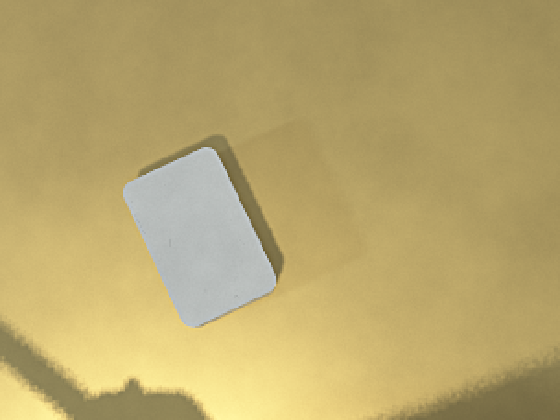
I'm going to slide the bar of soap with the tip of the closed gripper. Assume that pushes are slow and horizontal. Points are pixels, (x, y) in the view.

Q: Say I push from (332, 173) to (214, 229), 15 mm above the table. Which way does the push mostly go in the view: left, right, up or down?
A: left

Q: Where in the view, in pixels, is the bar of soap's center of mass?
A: (201, 239)

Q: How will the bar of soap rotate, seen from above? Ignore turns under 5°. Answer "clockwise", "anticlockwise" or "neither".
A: neither
